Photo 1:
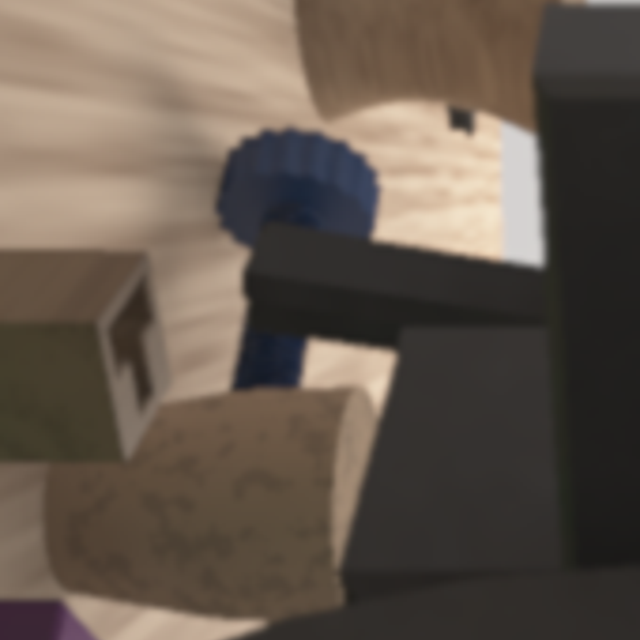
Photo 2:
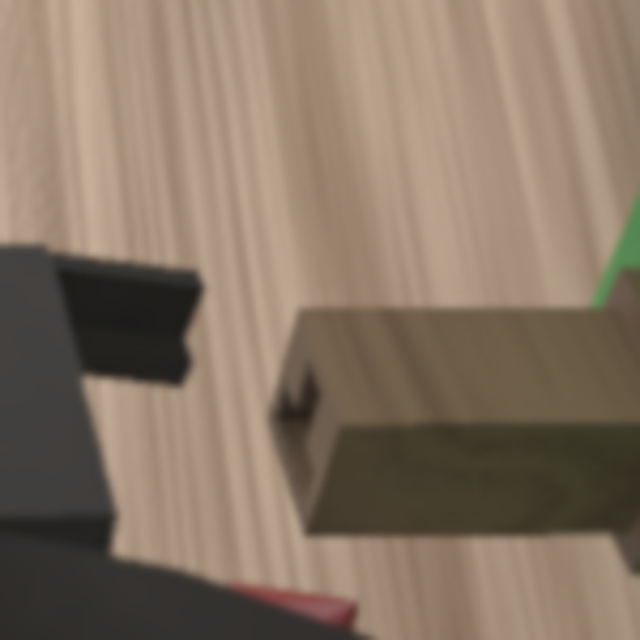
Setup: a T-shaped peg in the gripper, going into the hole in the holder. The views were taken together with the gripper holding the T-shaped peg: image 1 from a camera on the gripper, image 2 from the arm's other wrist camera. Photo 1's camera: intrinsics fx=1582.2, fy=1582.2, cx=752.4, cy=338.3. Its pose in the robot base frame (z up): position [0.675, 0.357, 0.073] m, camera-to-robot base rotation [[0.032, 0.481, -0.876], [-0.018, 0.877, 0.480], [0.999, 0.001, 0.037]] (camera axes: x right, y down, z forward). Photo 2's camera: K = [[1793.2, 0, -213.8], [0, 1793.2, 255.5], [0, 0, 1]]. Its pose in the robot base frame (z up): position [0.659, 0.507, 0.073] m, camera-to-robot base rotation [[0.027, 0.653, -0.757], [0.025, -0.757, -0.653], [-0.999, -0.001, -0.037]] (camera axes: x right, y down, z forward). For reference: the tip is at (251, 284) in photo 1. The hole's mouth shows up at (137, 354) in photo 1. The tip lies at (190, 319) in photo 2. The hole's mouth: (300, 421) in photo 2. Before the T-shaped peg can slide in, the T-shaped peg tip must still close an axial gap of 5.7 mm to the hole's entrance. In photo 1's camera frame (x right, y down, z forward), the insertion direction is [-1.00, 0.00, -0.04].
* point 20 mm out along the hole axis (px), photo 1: (408, 354)

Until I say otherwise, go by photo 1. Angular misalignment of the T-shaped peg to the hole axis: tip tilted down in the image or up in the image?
up

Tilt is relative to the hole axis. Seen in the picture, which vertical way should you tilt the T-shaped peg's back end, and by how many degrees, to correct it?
Up, 8.9°
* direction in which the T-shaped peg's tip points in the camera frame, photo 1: [-0.98, -0.15, -0.11]
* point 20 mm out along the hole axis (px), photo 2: (22, 422)
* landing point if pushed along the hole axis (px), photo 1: (179, 284)

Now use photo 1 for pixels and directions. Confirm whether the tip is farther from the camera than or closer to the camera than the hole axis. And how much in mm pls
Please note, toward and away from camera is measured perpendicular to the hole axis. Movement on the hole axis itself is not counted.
farther, 9.6 mm

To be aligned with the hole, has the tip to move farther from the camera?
no
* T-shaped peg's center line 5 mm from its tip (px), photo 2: (128, 311)

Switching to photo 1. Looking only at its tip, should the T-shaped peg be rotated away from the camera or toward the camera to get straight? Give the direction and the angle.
Away from the camera, 4.2°

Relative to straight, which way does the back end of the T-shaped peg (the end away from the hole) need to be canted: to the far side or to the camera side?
Camera side
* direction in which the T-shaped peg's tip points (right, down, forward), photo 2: [0.98, 0.12, 0.15]

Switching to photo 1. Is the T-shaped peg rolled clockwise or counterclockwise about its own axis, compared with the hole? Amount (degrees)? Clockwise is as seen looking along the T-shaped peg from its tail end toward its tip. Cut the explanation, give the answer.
counterclockwise, 6.0 degrees

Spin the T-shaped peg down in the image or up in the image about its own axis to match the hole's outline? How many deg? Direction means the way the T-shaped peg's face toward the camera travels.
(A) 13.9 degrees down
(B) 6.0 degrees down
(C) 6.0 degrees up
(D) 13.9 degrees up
C
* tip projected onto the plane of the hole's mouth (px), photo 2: (265, 319)
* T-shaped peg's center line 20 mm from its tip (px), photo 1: (499, 323)

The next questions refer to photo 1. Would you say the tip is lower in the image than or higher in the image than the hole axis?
higher

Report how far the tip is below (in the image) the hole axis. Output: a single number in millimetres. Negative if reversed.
-5.4

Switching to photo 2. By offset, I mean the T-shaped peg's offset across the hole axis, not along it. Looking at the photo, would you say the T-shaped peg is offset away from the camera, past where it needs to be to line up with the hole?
Yes

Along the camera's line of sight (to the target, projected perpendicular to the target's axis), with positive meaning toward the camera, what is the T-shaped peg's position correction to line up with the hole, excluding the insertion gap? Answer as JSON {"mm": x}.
{"mm": 8.0}

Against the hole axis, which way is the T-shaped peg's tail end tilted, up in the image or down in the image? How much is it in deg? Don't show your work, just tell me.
up, 6.6 degrees
